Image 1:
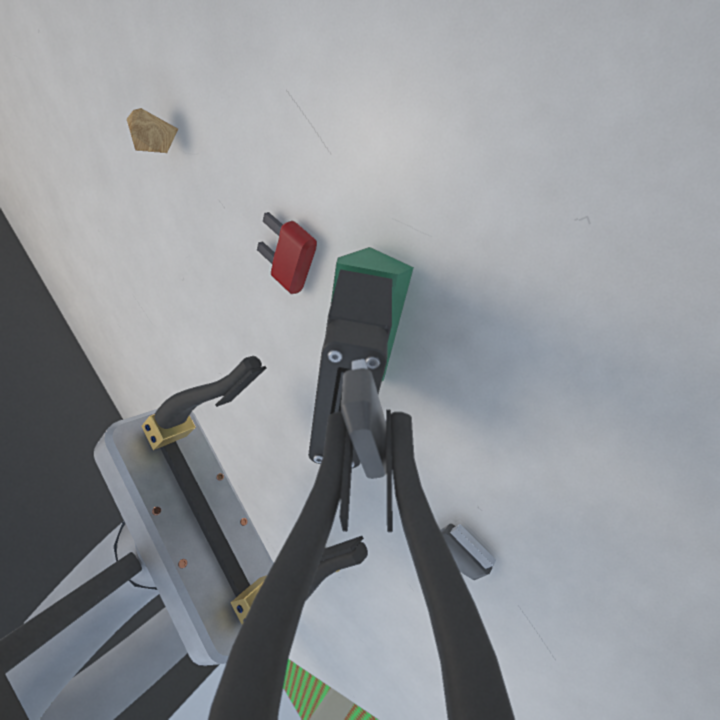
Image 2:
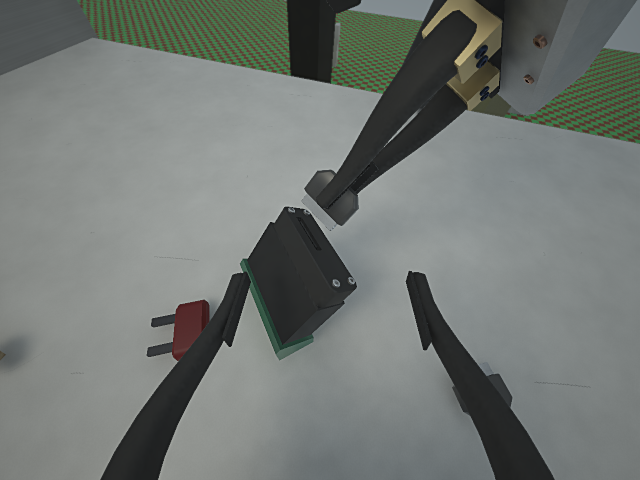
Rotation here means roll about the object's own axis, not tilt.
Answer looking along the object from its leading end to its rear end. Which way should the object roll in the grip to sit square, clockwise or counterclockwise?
Counterclockwise
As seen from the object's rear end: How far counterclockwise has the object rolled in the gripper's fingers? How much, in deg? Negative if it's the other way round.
10
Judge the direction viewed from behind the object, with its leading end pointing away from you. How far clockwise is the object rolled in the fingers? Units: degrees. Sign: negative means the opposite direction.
-10
